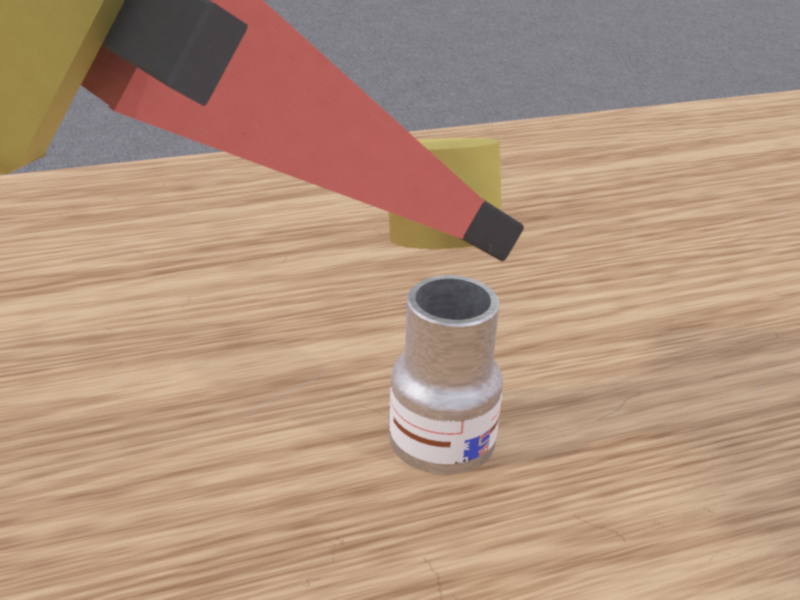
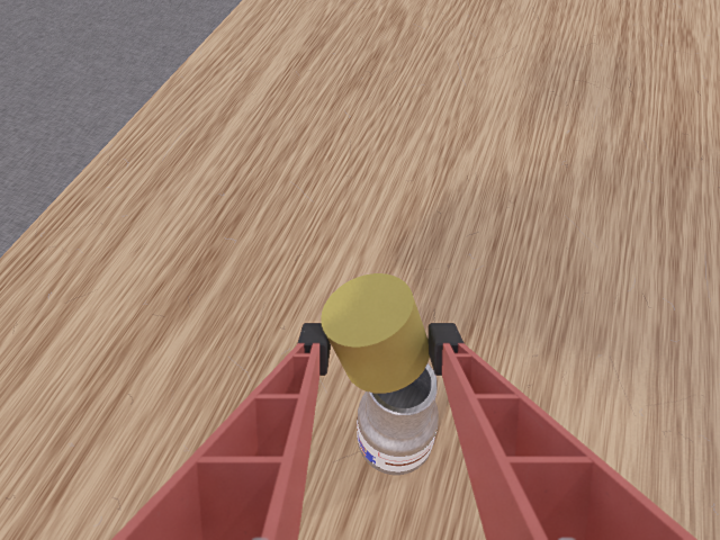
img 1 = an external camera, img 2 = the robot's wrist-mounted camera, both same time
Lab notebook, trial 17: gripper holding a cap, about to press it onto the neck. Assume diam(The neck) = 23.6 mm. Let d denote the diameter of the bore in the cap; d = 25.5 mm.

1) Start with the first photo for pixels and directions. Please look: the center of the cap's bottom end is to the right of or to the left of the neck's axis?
Left
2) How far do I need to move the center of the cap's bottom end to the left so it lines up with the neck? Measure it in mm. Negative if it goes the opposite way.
-3.0
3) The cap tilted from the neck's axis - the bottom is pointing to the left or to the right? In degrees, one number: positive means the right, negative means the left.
6.2
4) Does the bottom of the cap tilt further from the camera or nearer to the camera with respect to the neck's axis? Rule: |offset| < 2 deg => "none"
Nearer
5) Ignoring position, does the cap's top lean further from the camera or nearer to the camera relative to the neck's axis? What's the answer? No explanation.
Further
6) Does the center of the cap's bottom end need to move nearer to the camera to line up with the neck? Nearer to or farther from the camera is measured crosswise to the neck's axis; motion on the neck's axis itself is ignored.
Yes
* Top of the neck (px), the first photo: [453, 298]
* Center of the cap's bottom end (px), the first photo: [445, 237]
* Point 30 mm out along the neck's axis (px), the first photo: [461, 192]
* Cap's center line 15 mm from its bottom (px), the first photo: [443, 178]
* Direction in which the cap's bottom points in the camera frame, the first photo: [0.05, 0.97, 0.25]
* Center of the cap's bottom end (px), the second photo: [387, 356]
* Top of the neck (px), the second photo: [402, 381]
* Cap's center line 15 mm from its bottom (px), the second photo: [374, 326]
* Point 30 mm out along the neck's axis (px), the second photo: [409, 333]
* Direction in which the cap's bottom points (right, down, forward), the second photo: [0.29, 0.69, 0.66]
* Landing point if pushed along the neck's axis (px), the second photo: [385, 377]
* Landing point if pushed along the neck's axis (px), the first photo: [442, 286]
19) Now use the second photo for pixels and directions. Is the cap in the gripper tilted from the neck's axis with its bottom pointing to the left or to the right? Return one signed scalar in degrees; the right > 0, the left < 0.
18.2
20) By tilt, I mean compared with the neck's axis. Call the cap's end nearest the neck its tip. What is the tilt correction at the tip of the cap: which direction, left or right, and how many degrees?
Left, 18.2°
